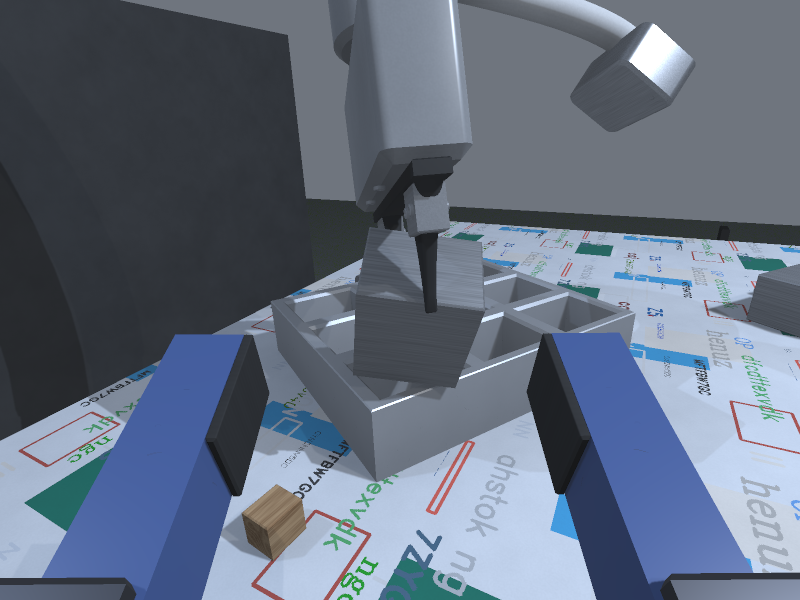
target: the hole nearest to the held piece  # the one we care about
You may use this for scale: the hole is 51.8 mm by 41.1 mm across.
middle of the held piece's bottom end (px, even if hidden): [407, 349]
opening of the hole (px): [405, 363]
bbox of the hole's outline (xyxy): [346, 337, 466, 396]
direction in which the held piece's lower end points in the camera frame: [-0.10, 0.64, 0.76]
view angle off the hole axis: 60 degrees
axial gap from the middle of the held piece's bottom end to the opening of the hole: 13 mm
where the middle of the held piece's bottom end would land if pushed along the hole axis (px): [407, 370]

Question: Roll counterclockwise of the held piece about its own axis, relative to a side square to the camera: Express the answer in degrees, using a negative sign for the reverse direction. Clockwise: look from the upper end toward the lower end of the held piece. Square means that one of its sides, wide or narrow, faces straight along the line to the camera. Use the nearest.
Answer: +5

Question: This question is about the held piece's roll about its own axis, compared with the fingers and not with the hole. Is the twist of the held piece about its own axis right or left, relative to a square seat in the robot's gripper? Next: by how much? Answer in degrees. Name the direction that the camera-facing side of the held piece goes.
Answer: left, 13 degrees

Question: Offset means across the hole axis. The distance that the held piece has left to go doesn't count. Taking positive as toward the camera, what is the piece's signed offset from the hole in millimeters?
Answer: +7 mm

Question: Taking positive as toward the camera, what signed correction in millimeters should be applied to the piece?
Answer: -7 mm

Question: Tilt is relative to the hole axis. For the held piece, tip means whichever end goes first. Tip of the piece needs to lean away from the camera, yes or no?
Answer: No

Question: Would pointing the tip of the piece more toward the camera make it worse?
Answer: No

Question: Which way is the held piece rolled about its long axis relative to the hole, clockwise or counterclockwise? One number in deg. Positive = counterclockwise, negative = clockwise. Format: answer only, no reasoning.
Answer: -35
